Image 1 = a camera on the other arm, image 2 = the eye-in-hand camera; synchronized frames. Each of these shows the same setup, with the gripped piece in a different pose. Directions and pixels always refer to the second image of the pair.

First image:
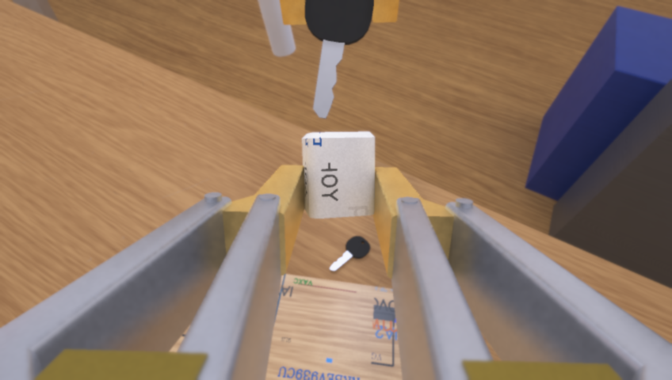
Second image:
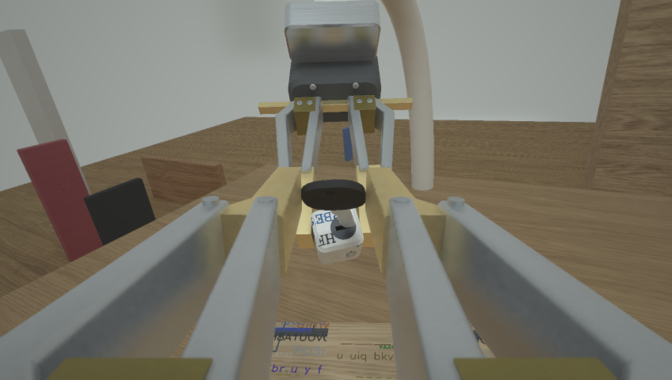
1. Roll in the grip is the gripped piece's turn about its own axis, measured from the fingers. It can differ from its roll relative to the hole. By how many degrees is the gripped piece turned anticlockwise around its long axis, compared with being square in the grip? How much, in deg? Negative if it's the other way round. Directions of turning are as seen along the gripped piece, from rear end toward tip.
0

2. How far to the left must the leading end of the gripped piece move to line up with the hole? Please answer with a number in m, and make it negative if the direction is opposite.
0.0023

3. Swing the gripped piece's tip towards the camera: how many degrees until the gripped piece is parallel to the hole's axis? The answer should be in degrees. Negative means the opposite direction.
3

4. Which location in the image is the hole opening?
(343, 227)

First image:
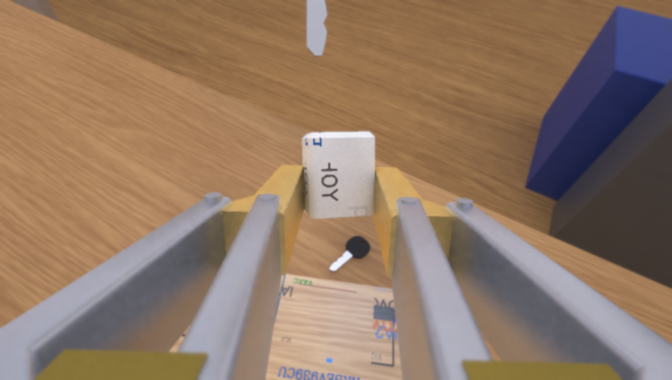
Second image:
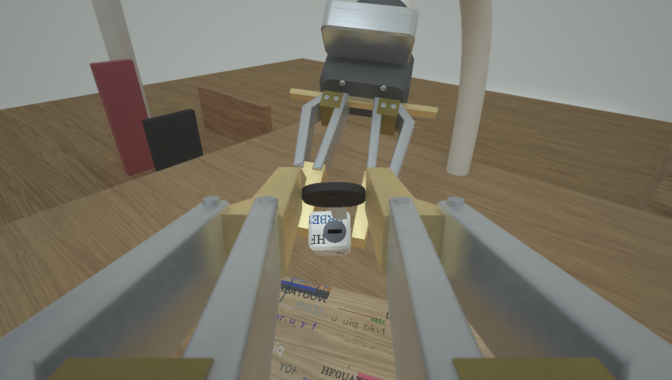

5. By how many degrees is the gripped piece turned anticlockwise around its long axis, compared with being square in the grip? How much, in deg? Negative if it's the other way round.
0

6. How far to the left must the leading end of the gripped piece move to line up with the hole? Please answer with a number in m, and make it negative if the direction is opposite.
0.0037

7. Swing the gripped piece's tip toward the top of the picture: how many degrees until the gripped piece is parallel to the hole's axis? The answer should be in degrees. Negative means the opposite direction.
0

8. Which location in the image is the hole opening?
(334, 231)

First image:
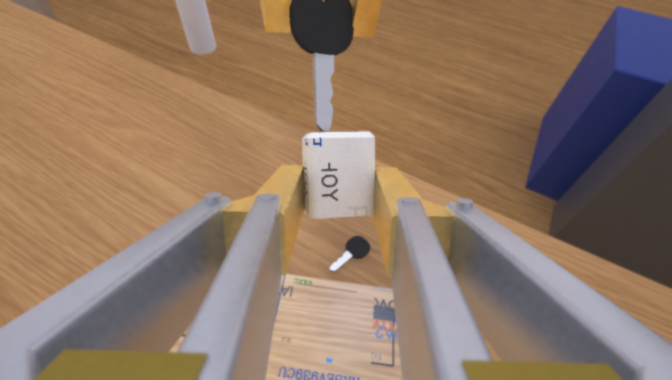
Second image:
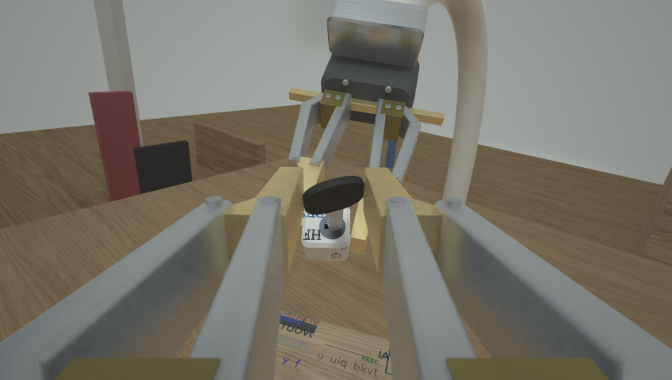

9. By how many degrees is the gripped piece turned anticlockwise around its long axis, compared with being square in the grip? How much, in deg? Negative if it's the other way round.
16

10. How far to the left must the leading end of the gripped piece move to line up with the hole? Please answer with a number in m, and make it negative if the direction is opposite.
0.0008

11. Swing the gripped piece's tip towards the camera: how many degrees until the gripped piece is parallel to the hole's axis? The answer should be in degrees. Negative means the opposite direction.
0

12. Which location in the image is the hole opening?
(332, 226)

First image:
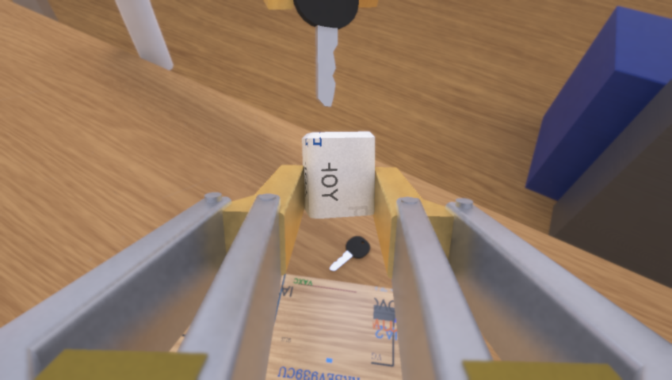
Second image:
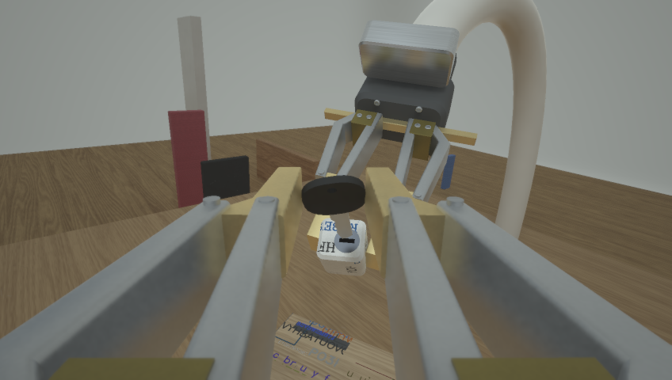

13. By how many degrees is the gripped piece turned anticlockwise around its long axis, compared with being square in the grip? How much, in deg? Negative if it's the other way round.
5

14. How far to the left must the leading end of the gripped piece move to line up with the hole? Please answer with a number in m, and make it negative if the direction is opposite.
-0.0005

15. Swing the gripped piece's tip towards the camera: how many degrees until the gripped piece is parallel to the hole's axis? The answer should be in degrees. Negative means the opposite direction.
-2

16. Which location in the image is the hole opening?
(346, 240)

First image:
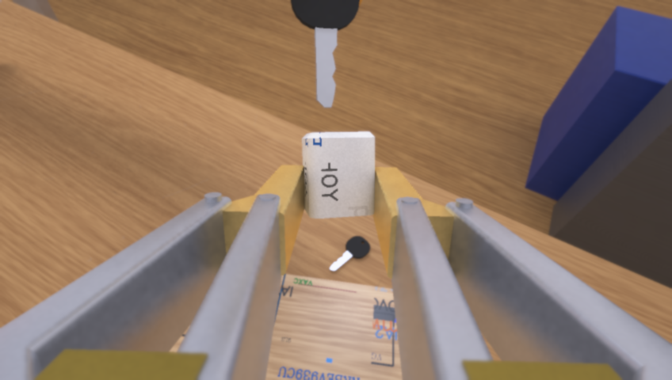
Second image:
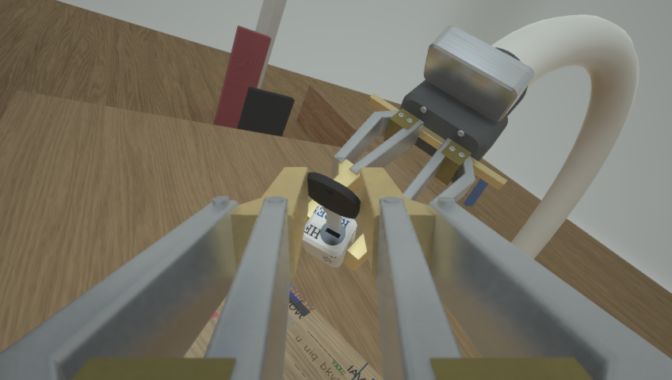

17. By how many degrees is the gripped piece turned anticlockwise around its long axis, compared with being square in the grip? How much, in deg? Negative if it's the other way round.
-30

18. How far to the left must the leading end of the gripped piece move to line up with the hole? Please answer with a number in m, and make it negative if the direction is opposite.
0.0000

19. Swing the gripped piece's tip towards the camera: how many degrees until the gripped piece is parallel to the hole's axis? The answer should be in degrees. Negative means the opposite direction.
0

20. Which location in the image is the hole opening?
(332, 233)
